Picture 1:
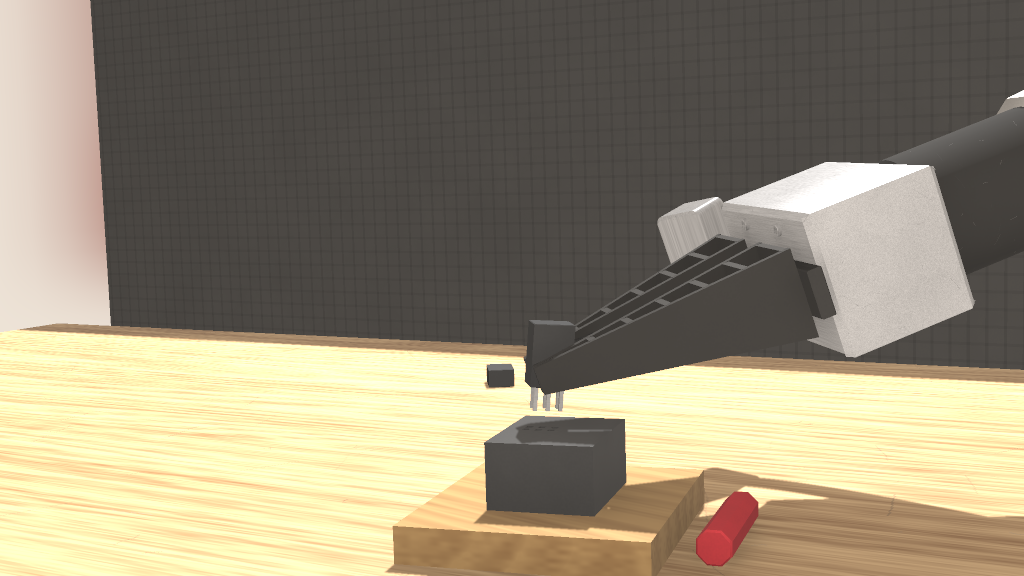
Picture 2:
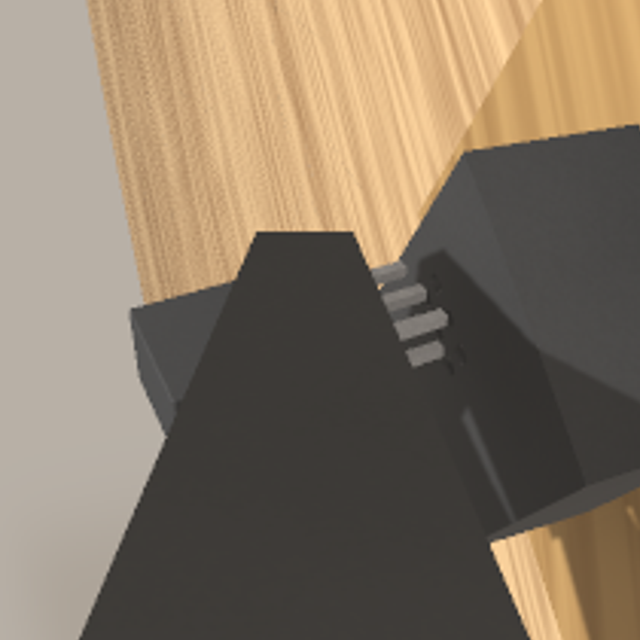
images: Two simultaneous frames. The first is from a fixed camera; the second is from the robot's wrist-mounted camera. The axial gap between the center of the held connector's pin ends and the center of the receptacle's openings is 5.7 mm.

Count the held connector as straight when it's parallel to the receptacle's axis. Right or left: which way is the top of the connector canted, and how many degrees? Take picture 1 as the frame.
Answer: Right, 6 degrees
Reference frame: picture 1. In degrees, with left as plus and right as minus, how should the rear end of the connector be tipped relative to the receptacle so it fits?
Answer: +6°
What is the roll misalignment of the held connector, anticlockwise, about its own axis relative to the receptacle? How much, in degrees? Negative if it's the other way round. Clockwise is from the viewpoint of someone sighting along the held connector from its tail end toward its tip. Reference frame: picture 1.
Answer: 29
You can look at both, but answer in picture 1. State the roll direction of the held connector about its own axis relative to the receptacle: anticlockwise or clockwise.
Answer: Anticlockwise
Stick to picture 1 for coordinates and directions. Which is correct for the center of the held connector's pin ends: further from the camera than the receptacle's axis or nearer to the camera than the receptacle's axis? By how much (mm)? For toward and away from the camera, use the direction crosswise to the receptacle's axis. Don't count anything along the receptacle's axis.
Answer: 8 mm further
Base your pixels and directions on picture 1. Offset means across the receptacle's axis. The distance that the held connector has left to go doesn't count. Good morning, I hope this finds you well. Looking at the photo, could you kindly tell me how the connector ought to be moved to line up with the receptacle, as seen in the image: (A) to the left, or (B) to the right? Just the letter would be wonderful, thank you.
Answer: A
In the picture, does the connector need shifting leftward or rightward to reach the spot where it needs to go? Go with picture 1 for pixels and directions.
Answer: It needs shifting leftward.
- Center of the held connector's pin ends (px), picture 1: (546, 409)
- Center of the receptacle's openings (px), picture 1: (540, 428)
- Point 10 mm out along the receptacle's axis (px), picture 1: (539, 402)
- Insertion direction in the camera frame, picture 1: [0.03, 0.99, 0.10]
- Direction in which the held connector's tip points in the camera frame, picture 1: [-0.06, 0.99, 0.11]
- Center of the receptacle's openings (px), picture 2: (443, 325)
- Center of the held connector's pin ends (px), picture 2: (421, 308)
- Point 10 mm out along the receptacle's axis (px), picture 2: (373, 341)
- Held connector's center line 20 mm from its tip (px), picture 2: (271, 354)
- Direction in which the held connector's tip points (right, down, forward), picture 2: [0.91, -0.24, 0.33]
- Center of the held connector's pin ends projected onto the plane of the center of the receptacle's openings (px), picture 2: (463, 299)
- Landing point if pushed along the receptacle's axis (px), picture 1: (546, 423)
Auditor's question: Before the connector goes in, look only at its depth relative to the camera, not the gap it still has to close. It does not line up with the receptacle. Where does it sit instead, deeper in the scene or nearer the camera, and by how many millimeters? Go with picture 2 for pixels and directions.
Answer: Nearer the camera, 8 mm
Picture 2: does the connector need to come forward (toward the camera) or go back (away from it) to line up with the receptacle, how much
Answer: back, 8 mm
